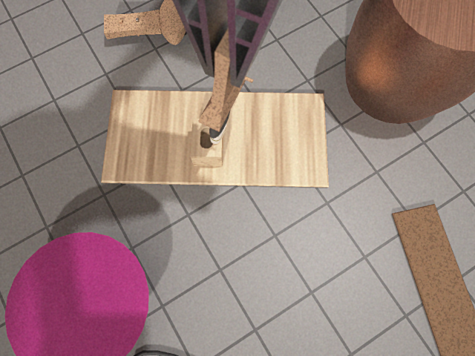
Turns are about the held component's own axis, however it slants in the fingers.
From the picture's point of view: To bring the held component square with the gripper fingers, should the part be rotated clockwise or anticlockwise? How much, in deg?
0.7° clockwise
